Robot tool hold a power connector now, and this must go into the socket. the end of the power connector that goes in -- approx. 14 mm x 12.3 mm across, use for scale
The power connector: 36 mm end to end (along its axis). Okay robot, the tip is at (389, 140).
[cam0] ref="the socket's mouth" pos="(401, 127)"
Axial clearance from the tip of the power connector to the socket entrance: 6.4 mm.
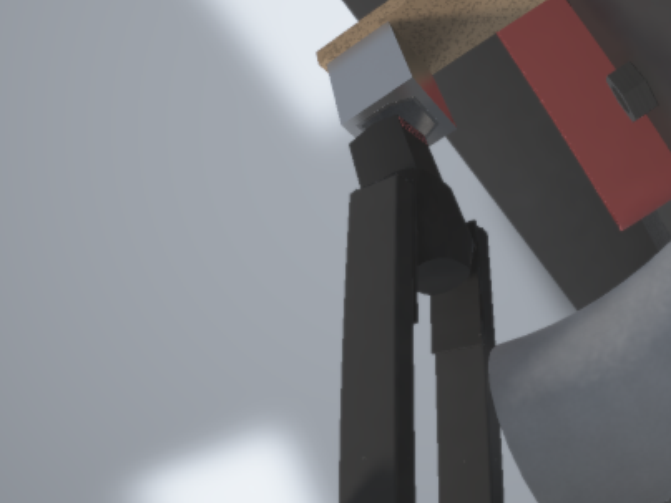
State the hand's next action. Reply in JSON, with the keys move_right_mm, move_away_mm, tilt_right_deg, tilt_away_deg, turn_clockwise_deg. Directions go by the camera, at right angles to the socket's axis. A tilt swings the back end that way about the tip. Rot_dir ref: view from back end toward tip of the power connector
{"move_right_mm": 3.5, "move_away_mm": 3.6, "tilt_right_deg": 0, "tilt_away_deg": 0, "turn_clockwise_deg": 7}
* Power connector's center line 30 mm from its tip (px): (427, 249)
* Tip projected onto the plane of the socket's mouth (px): (383, 121)
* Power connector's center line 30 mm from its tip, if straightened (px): (426, 249)
